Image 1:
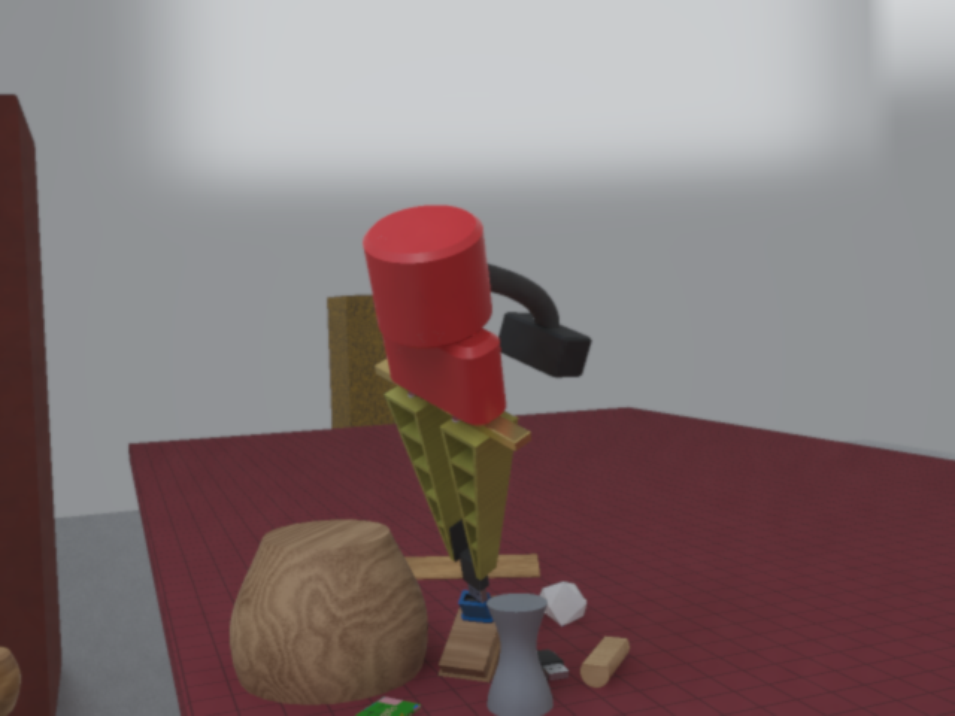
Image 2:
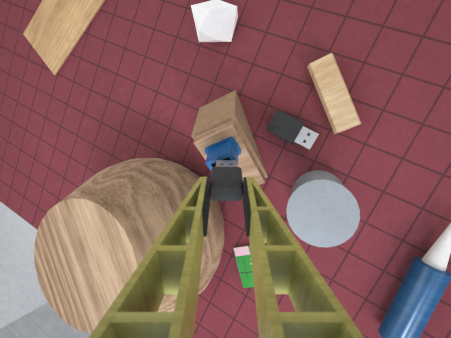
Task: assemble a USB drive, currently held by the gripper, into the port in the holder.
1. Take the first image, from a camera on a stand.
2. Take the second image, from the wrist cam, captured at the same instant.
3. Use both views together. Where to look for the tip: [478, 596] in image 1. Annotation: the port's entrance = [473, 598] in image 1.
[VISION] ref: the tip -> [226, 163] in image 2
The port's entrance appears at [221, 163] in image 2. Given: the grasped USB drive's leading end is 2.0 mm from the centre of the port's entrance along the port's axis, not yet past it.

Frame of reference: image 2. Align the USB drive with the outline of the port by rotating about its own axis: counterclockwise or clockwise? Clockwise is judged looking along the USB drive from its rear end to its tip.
counterclockwise
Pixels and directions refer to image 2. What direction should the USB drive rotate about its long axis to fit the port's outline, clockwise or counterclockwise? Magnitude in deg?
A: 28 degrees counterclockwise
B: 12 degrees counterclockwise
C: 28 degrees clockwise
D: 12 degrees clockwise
A
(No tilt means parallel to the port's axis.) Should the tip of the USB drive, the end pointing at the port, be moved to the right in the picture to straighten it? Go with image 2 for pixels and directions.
Yes
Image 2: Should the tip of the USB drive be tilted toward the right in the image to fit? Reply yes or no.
yes
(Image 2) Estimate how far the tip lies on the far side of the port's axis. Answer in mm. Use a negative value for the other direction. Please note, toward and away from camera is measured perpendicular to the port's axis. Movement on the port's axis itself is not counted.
-2
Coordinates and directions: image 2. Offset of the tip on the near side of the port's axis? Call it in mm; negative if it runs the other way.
2
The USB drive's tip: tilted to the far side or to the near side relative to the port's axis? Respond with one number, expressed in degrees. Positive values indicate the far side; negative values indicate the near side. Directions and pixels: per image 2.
10
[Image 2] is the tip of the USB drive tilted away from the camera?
yes
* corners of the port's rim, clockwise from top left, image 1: [465, 593], [484, 595], [482, 602], [462, 600]
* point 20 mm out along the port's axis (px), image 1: [464, 577]
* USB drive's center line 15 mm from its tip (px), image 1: [475, 578]
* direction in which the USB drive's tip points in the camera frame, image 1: [0.11, 0.83, 0.55]
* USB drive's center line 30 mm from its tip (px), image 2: [226, 191]
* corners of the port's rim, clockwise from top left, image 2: [210, 164], [229, 156], [232, 163], [214, 170]
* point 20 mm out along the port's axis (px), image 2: [219, 185]
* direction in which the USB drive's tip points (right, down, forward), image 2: [0.00, -0.47, 0.88]
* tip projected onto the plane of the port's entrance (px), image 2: [226, 161]
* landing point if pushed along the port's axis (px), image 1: [479, 598]
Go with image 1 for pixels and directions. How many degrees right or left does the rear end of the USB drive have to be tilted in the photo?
10° left.
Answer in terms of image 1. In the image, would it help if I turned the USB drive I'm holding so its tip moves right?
Yes
